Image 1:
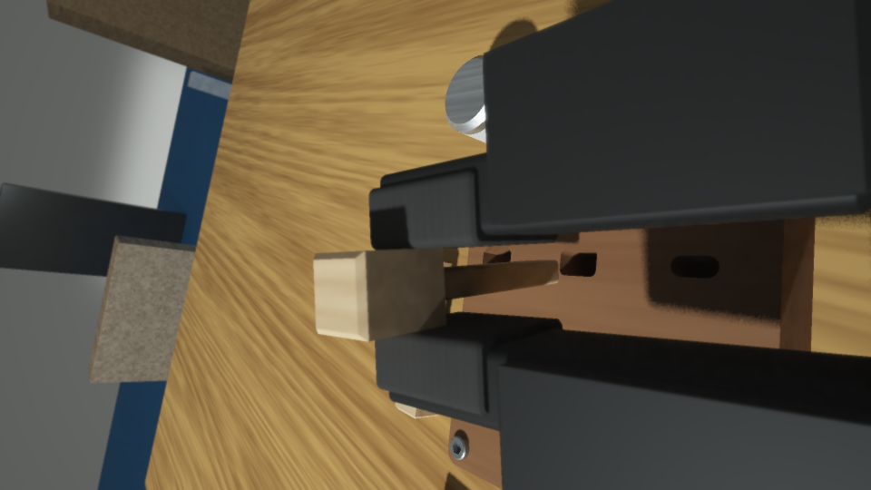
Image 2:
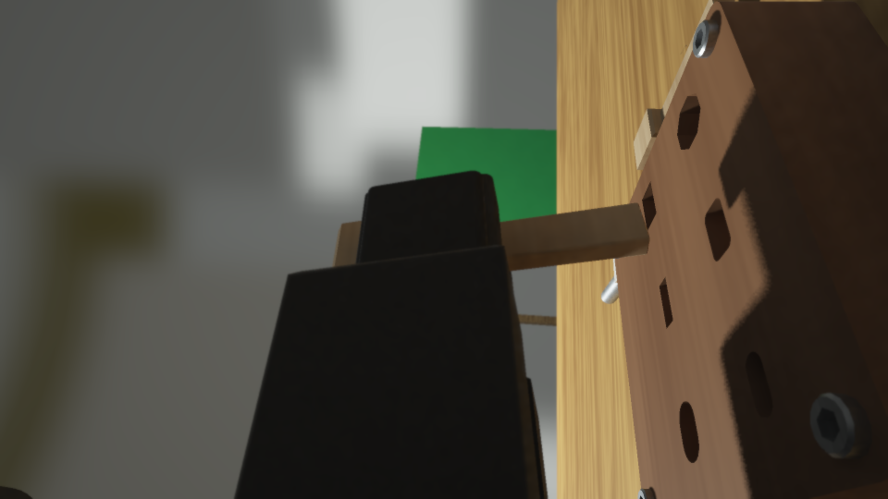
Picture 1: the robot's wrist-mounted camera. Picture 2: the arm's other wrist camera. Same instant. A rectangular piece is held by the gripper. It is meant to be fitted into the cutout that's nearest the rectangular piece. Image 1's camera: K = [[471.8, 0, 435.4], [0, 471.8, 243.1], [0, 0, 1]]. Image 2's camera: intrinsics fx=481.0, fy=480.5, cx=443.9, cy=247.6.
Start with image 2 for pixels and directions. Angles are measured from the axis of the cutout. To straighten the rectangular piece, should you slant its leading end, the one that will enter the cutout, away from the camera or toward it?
away
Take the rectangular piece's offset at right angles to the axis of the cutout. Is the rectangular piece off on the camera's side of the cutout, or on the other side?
the other side
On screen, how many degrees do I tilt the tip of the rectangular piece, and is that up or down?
10.7°, down
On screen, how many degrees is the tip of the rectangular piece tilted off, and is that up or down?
10.7°, up
